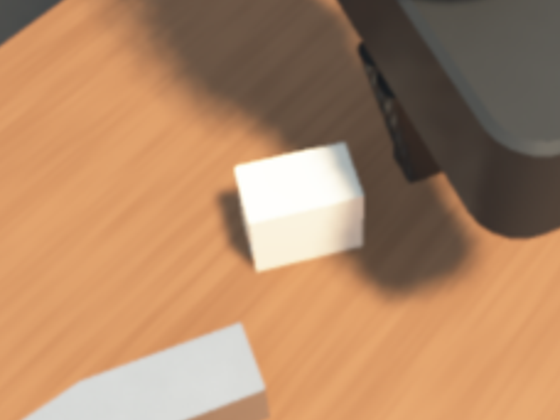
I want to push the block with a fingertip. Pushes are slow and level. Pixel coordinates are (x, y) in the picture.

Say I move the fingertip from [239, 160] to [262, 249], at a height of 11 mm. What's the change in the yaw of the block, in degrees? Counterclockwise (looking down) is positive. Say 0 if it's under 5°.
61
